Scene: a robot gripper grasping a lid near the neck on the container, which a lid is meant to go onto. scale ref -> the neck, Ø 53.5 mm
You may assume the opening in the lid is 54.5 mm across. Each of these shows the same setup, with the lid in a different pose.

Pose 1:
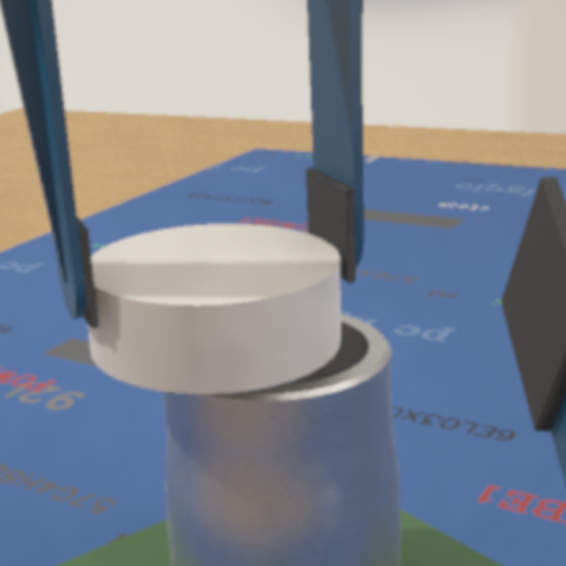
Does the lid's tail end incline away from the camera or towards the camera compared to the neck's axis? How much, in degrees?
0.3° towards
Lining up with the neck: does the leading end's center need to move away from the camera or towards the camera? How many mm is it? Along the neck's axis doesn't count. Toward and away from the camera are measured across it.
2 mm away
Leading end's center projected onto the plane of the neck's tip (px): x=215, y=353

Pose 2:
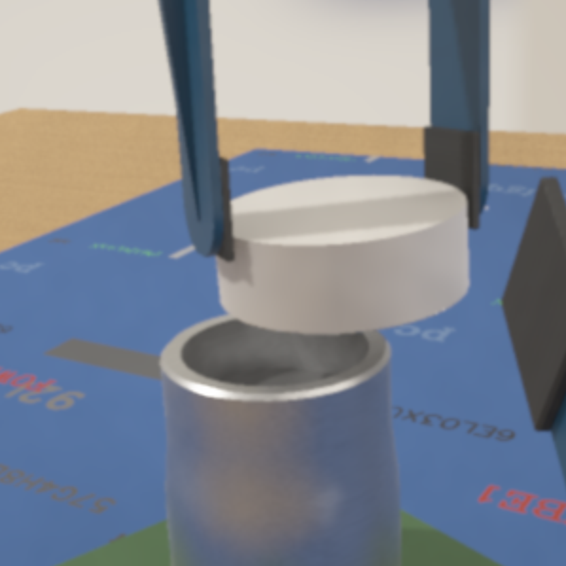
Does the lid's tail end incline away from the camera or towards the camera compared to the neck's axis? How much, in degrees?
0.2° away
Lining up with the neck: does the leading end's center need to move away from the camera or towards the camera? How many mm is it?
8 mm towards
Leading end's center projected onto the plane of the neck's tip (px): x=343, y=331

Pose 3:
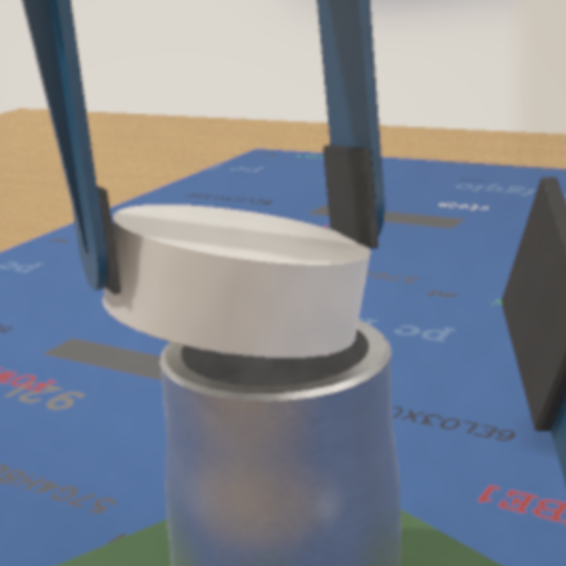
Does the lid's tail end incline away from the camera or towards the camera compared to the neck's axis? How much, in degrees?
5.8° away
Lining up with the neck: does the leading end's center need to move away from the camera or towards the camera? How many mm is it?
4 mm away
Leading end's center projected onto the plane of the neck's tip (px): x=231, y=355

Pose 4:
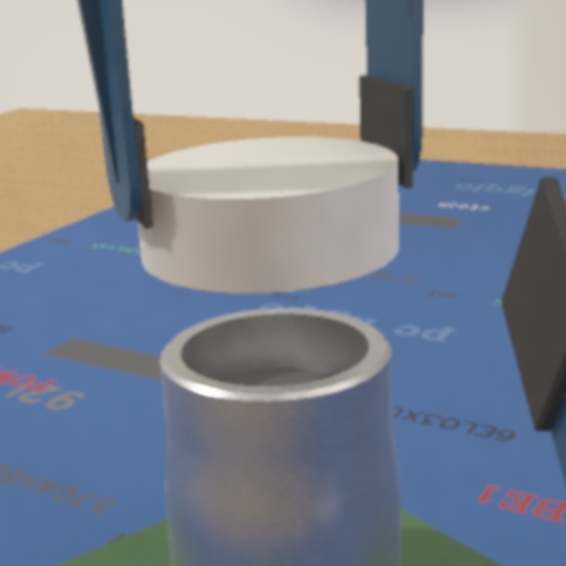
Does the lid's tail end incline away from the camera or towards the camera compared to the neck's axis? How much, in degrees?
0.0°
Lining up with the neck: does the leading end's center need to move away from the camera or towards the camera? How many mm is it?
0 mm
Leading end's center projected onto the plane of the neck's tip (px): x=274, y=347
